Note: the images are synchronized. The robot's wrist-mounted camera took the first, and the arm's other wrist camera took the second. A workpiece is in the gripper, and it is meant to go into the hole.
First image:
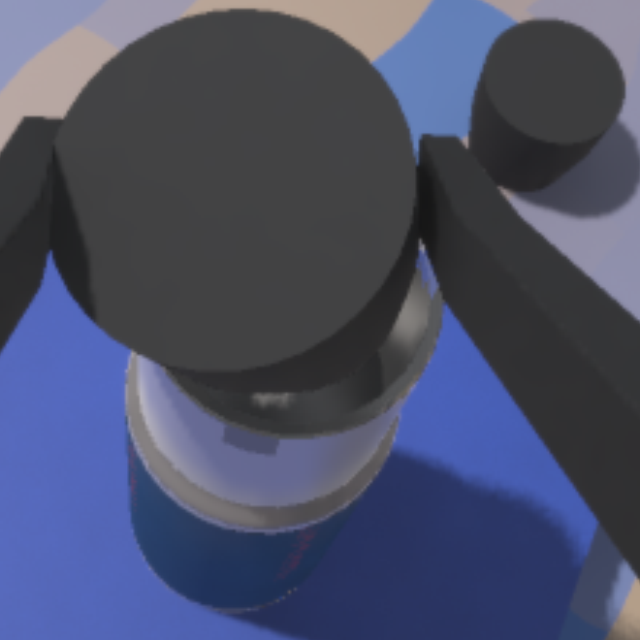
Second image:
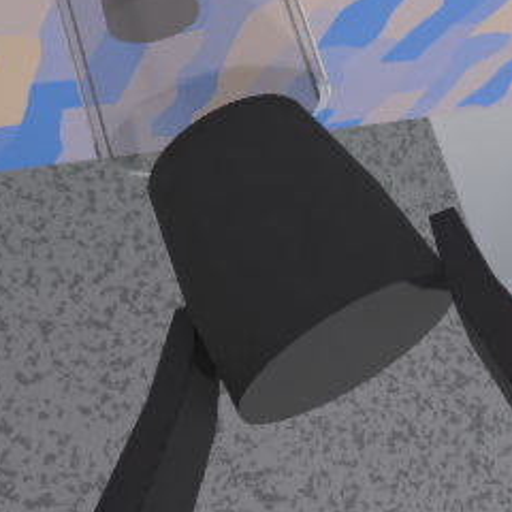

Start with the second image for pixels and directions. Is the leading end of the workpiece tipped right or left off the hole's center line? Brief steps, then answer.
Leading end at [229, 156]
30 mm back along its center line: [328, 316]
If it were straight, that would be at [287, 344]
The difference has a component of 47.1 px right
At about 7.09 px/mm, that's 47.1 / 7.09 = 6.6 mm
Its tail end leans asin(6.6 / 30) = 13° that way, so its leading end points left
Answer: Left
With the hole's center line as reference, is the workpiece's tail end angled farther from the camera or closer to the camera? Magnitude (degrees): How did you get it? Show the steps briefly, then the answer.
If it were straight, the workpiece would be seen about 70° from end-on
It's seen about 60° from end-on
Its tail end leans 70 - 60 = 10° closer to the camera, so its leading end points farther from the camera
Answer: Closer, 10°
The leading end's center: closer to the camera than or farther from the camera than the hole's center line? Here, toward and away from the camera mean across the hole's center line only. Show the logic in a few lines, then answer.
The second image: leading end at [229, 156], hole at [216, 126]
The first image: leading end at [290, 277], hole at [292, 285]
Let g be the gap along the axis, d the offset away from the second image's camera, and s the offset to the right in the second image
s ≈ 0.5 mm
In the second image it looks 5.0 mm out along the axis: 0.93 g + 0.38 d = 5.0
In the first image it looks 0.8 mm out along the axis: 0.37 g + 0.93 d - 0.02 s = 0.8
Solving: g = 6.0 mm, d = -1.5 mm
Answer: Closer
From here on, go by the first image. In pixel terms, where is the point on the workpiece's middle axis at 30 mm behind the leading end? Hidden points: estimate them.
[238, 201]
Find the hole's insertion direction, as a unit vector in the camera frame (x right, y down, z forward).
[-0.08, 0.45, 0.89]
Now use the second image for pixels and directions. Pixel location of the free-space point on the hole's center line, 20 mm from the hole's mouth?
[253, 245]
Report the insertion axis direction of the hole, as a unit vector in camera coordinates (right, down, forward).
[-0.31, -0.92, 0.26]
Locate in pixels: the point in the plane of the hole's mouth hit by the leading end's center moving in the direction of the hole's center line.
[218, 121]
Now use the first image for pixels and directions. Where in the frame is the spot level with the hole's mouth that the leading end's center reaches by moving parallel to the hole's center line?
[285, 295]
